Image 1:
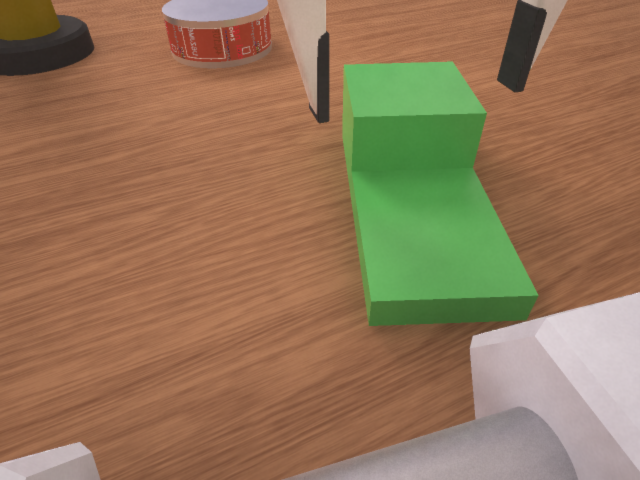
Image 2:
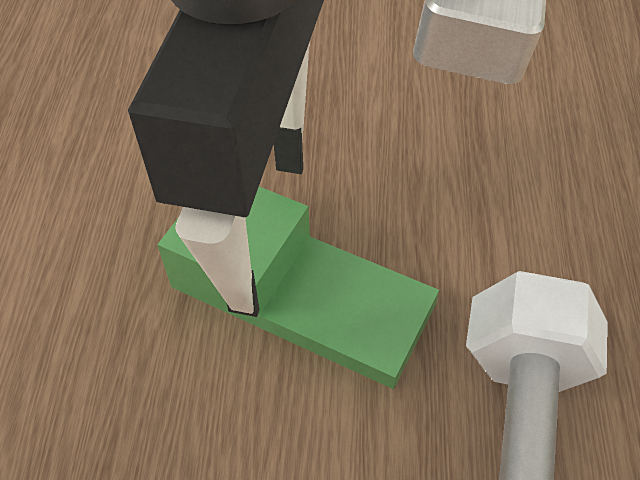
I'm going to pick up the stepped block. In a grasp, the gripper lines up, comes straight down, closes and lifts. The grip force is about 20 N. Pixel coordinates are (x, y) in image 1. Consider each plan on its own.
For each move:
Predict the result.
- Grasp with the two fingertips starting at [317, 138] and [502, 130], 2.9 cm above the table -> It's held firmly, and lifts cleanly.
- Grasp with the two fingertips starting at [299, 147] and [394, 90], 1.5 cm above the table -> It slips out as the fingers close.
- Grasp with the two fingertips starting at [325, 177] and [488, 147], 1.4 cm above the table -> It's held firmly, and lifts cleanly.
